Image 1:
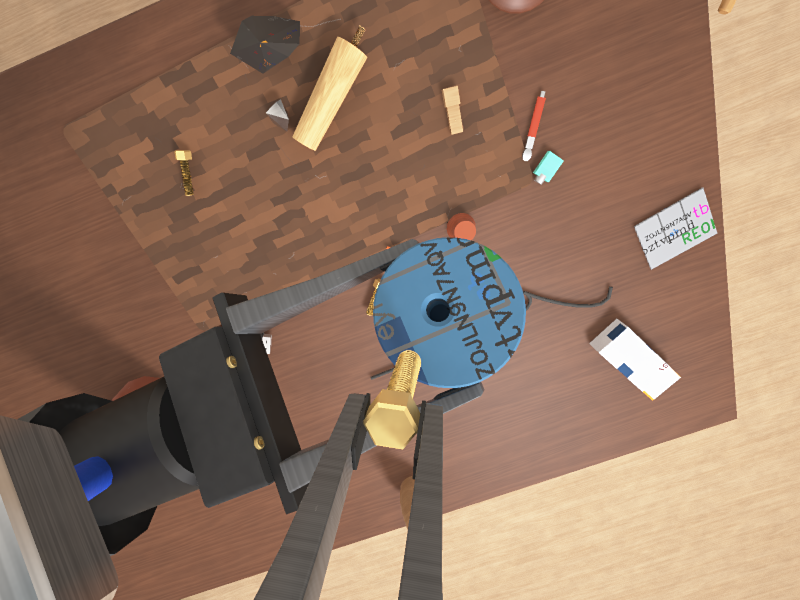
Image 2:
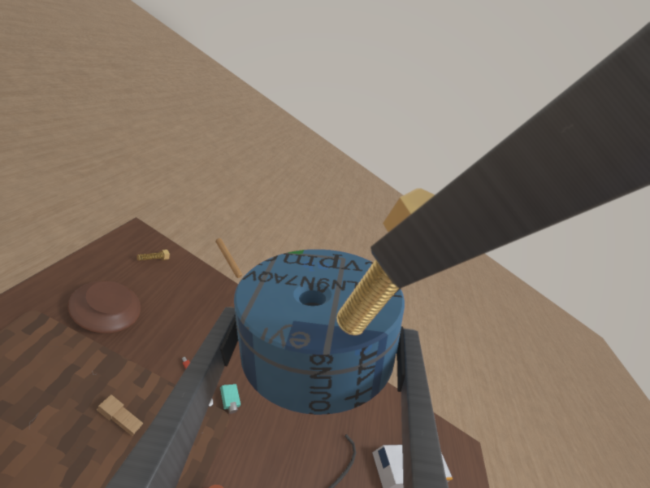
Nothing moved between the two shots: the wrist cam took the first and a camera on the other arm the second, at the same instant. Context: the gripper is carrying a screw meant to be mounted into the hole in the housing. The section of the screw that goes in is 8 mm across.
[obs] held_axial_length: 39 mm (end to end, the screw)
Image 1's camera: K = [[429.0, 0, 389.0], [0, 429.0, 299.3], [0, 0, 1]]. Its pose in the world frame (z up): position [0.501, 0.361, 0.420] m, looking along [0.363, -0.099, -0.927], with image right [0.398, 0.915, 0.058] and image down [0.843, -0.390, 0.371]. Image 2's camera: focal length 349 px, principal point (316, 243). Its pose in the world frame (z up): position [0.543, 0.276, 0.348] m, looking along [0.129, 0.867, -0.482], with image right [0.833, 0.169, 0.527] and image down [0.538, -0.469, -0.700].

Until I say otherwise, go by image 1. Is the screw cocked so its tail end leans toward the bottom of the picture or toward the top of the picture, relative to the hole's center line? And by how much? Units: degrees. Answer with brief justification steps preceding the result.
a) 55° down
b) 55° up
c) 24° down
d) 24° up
Tip at (409, 360)
30 mm back along its center line: (395, 409)
If it were straight, that would be at (396, 362)
The difference has a component of 47.1 px toward the bottom of the picture
At about 3.83 px/mm, that's 47.1 / 3.83 = 12.3 mm
Its tail end leans asin(12.3 / 30) = 24° that way, so its tip points toward the top of the picture
Answer: c
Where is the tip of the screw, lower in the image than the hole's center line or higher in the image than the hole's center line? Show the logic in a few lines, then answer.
Tip at (409, 360), hole at (437, 309)
Gap along the axis ≈ 4.1 mm
Pushed straight in, it lands at (410, 360)
Its miss has a component of 50.5 px toward the bottom of the picture
Scale that way ≈ 2.93 px/mm
Offset = 50.5 / 2.93 = 17.2 mm
Answer: Lower
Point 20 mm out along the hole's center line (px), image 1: (434, 303)
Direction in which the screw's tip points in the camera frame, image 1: [0.17, -0.30, 0.94]
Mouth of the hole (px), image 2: (312, 293)
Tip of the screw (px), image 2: (350, 322)
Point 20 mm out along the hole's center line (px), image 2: (313, 235)
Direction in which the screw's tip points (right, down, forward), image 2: [-0.35, 0.68, 0.64]
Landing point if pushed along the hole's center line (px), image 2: (349, 334)
